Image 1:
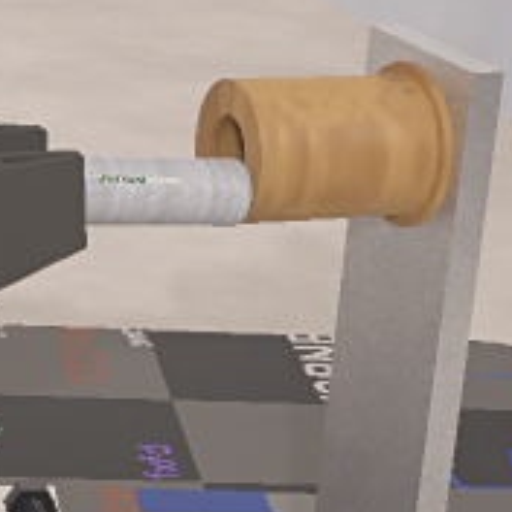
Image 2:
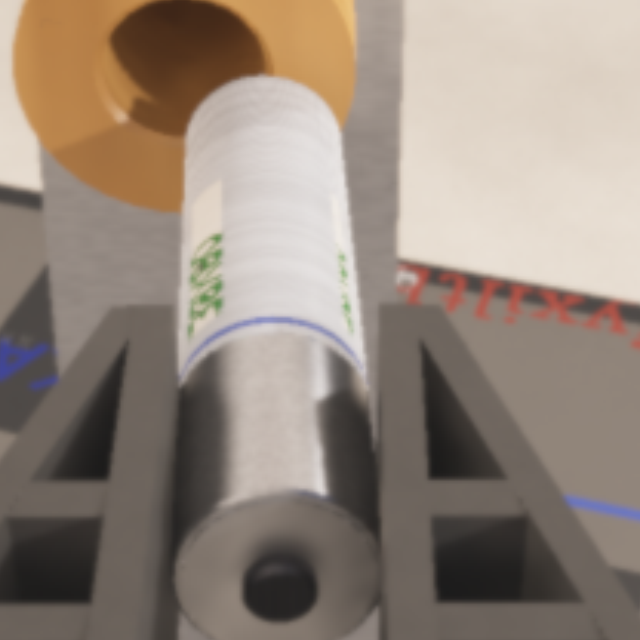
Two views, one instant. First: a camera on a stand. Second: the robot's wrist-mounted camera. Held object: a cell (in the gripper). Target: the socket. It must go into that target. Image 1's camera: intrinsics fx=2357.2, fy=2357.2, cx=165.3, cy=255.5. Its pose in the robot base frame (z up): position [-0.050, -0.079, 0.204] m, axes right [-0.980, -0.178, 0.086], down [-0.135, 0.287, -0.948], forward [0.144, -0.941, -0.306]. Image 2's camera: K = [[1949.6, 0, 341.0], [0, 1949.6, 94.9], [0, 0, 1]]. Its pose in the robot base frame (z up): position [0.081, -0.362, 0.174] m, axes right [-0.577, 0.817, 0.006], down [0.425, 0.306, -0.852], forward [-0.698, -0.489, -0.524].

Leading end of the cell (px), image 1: (236, 192)
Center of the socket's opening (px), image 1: (227, 151)
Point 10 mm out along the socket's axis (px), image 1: (170, 154)
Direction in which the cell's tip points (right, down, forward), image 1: [0.87, 0.00, 0.49]
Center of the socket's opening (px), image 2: (183, 72)
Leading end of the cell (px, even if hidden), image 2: (263, 142)
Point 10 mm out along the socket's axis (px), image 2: (173, 155)
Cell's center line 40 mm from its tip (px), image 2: (277, 525)
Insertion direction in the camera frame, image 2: [0.00, -0.52, 0.85]
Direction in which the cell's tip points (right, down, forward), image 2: [-0.05, -0.46, 0.89]
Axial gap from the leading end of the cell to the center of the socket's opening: 0.6 mm
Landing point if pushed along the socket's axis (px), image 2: (263, 137)
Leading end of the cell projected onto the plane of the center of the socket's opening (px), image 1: (239, 192)
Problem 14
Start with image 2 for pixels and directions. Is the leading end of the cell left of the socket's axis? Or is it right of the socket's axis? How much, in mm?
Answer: Right, 5.7 mm
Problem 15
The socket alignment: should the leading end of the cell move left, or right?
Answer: Left
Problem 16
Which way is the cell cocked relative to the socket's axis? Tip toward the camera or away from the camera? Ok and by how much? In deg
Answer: Away, 5 degrees
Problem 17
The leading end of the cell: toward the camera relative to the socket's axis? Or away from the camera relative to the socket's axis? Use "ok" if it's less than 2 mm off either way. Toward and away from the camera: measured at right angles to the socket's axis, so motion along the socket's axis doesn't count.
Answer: Away
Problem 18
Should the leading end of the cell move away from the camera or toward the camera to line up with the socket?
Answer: Toward
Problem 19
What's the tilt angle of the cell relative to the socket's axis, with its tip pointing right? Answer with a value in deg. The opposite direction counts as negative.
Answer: -2
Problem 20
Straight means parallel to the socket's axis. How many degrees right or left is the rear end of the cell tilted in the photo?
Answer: 2° right.
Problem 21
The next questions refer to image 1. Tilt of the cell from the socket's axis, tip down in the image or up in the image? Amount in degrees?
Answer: Down, 3 degrees
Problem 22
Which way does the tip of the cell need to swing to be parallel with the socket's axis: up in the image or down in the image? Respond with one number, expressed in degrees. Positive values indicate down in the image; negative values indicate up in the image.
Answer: -3
